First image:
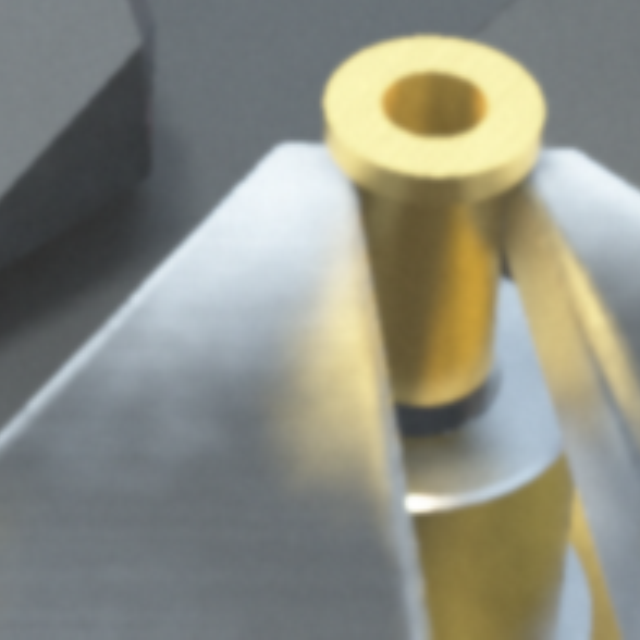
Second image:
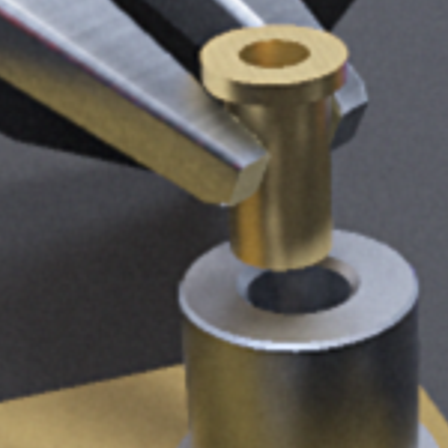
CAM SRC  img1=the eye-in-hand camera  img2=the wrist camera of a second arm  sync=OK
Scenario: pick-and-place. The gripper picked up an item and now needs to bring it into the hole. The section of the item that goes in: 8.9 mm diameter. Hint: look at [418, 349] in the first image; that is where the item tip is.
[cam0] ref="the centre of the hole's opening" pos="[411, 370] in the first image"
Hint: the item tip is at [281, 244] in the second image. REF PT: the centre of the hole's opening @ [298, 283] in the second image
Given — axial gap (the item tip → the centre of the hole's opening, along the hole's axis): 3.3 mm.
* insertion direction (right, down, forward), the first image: [-0.08, 0.88, 0.47]
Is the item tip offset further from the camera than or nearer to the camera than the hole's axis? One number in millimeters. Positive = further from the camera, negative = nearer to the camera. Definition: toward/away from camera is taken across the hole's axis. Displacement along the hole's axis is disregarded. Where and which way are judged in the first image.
-2
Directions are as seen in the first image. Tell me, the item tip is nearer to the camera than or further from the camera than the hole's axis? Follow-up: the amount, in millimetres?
nearer, 2 mm
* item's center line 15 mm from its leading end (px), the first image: [432, 145]
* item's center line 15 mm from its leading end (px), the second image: [275, 85]
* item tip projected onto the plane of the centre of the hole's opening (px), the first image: [414, 391]
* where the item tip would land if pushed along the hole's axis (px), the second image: [283, 277]
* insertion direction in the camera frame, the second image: [0.00, 0.85, 0.53]
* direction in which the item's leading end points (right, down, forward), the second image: [-0.01, 0.85, 0.52]
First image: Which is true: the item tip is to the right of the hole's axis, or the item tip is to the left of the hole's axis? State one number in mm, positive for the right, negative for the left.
0
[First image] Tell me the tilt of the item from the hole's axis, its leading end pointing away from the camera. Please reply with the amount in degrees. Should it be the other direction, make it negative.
0
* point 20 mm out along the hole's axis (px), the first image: [433, 100]
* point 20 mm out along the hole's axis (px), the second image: [289, 71]
